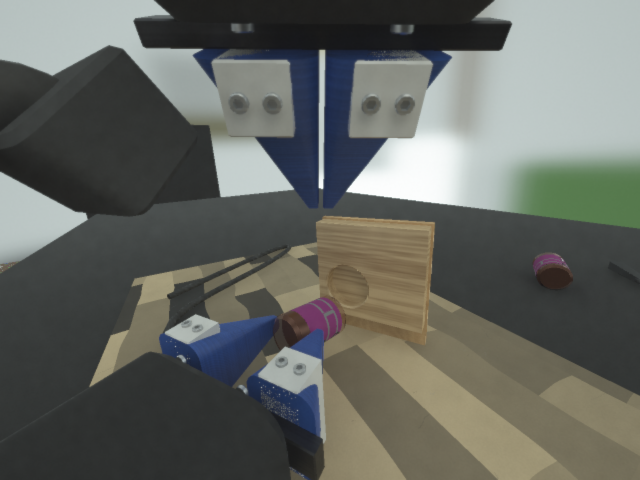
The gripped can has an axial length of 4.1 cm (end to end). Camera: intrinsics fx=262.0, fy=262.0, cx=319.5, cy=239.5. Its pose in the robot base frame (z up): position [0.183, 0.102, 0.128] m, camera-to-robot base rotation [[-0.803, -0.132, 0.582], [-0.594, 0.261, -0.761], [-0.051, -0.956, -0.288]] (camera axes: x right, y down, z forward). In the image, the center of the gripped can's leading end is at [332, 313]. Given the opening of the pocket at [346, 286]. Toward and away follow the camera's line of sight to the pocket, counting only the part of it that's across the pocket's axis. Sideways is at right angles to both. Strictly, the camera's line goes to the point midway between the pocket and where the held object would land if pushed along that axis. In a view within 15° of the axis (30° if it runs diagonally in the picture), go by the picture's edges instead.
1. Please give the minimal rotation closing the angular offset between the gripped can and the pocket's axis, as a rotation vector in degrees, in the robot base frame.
[-7, -1, 14]
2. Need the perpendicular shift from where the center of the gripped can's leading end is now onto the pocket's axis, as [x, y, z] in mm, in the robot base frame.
[-1.1, -0.1, 9.9]
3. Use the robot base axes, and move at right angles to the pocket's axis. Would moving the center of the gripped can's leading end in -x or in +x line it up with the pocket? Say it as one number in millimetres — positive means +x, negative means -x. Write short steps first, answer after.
Move right ≈ -5.1 mm, along [-0.79, -0.10, -0.61]
Move away from the camera ≈ -8.6 mm, along [0.60, 0.08, -0.79]
x: -5.1 × -0.79 + -8.6 × 0.6 = -1.1 mm
Answer: -1.1
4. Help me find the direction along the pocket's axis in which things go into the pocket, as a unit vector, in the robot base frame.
[0.13, -0.99, 0.00]
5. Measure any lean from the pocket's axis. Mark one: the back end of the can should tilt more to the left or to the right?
right
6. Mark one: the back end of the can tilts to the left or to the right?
left
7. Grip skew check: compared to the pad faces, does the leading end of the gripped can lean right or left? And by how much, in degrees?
14° right
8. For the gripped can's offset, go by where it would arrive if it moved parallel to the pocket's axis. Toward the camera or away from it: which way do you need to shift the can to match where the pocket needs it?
Toward
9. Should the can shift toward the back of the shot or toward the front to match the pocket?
Toward the front
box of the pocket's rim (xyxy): [326, 266, 367, 307]
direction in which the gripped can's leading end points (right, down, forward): [0.68, -0.13, 0.72]
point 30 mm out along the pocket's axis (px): [327, 307]
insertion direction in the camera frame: [0.49, -0.28, 0.83]
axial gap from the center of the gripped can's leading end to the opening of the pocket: 21.1 mm
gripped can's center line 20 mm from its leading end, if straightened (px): [317, 330]
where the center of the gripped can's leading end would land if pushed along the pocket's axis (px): [345, 298]
